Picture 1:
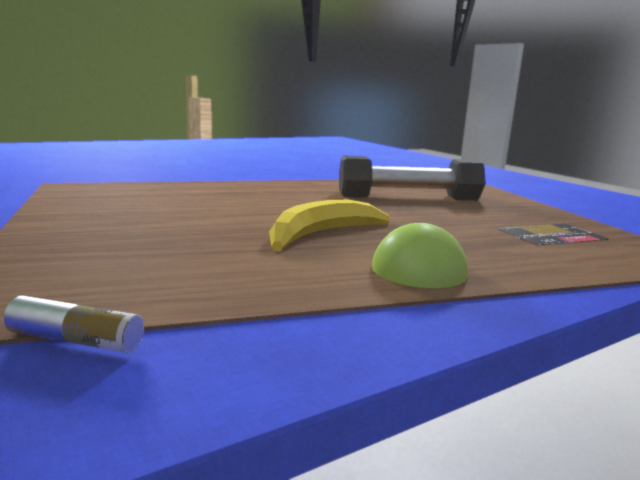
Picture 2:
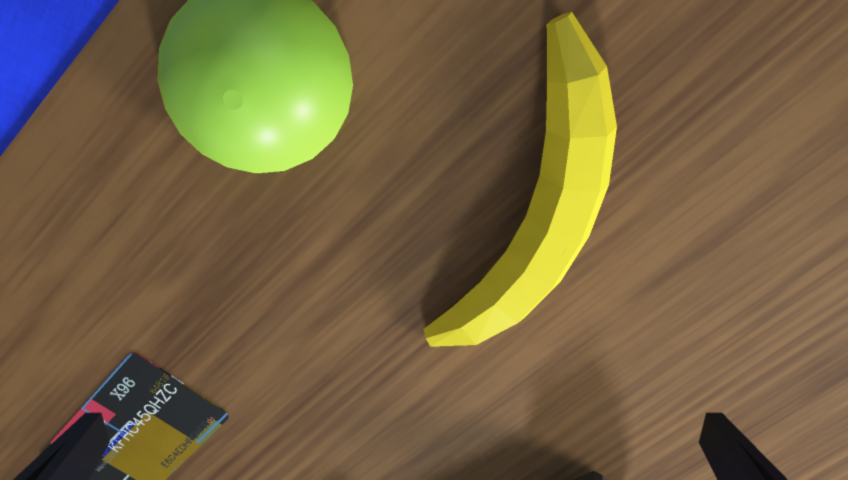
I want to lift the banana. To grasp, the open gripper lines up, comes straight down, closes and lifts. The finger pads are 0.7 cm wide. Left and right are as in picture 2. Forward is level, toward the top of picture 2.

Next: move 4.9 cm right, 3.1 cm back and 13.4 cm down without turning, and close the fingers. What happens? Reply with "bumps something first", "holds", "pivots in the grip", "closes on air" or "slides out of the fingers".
holds

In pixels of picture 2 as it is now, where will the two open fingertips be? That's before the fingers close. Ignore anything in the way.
(399, 251) and (672, 251)

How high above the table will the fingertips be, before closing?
0.8 cm
